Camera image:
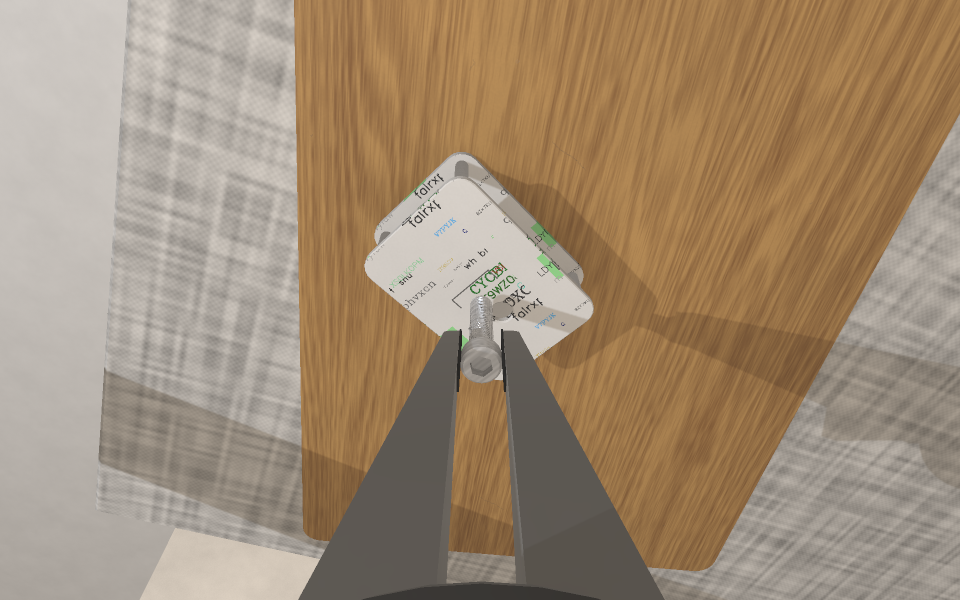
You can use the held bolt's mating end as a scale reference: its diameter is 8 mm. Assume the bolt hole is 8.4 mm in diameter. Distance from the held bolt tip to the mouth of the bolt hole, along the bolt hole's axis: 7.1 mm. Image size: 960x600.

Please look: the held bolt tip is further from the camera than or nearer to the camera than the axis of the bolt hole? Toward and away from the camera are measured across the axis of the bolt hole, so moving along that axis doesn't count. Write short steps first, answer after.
Leading end at (481, 305), bolt hole at (501, 312)
Gap along the axis ≈ 7.1 mm
Pushed straight in, it lands at (481, 295)
Its miss has a component of 18.5 px nearer to the camera
Scale that way ≈ 2.28 px/mm
Offset = 18.5 / 2.28 = 8.1 mm
So: nearer
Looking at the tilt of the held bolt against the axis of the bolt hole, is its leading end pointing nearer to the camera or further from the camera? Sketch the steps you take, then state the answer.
Leading end at (481, 305)
30 mm back along its center line: (481, 344)
If it were straight, that would be at (482, 354)
The difference has a component of 10.2 px nearer to the camera
At about 2.56 px/mm, that's 10.2 / 2.56 = 4.0 mm
Its rear end leans asin(4.0 / 30) = 8° that way, so its leading end points further from the camera
So: further
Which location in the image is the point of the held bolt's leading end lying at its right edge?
(492, 304)
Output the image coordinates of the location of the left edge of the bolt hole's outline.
(490, 313)
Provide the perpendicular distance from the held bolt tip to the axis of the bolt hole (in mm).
10.9
